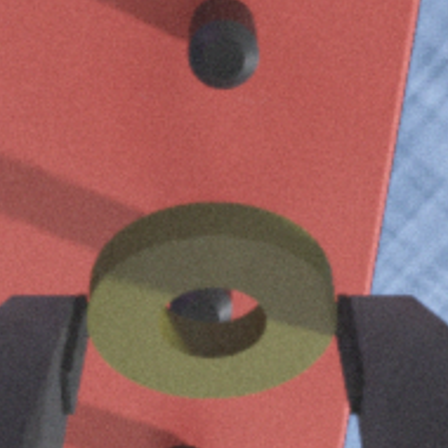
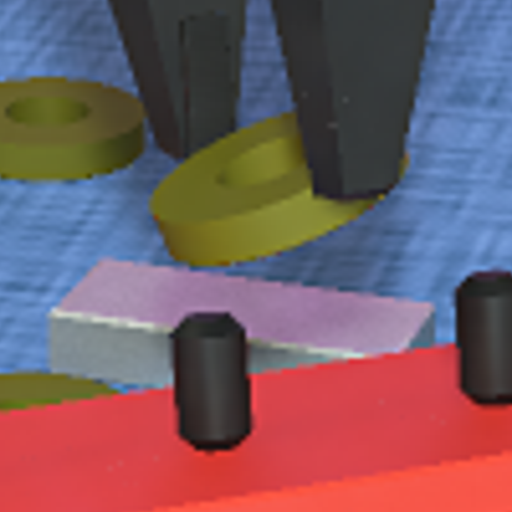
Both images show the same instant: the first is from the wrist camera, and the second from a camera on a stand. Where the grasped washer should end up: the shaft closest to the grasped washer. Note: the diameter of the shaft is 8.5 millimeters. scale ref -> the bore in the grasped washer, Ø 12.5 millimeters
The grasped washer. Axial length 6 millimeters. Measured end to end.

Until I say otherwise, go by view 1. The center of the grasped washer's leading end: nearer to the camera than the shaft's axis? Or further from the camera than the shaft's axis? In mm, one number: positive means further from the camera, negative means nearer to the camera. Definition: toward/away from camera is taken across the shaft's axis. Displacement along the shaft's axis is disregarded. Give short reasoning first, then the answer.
View 1: leading end at (211,288), shaft at (200,316)
View 2: leading end at (288,204), shaft at (206,315)
Let g be the gap along the axis, d the offset away from view 1's camera, and s the offset to the right in view 1
s ≈ 1.3 mm
In view 1 it looks -3.4 mm out along the axis: 0.49 g + 0.87 d - 0.01 s = -3.4
In view 2 it looks 11.6 mm out along the axis: 0.98 g - 0.08 d - 0.17 s = 11.6
Solving: g = 11.2 mm, d = -10.2 mm
So: -10.2

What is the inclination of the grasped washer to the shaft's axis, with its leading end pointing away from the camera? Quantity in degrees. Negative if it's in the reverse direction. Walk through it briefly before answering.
Leading end at (211,288)
10 mm back along its center line: (213,354)
If it were straight, that would be at (211,330)
The difference has a component of 25.9 px further from the camera
At about 7.71 px/mm, that's 25.9 / 7.71 = 3.4 mm
Its rear end leans asin(3.4 / 10) = 20° that way, so its leading end points nearer to the camera
So: -20

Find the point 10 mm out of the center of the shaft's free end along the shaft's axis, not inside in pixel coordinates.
(199,356)

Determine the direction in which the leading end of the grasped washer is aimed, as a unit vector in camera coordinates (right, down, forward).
[-0.02, -0.75, 0.66]

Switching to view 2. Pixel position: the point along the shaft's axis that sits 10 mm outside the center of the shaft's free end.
(200,227)

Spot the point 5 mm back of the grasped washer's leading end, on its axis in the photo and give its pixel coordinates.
(272,165)

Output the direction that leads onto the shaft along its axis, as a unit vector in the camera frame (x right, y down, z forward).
[0.08, 0.98, 0.19]

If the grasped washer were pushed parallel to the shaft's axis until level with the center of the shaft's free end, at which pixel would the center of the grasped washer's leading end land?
(295,303)

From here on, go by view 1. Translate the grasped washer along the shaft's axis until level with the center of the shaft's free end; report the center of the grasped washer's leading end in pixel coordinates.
(211,246)

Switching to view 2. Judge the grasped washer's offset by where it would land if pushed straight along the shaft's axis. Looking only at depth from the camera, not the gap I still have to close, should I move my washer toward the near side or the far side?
Toward the near side.

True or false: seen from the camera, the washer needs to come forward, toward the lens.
True
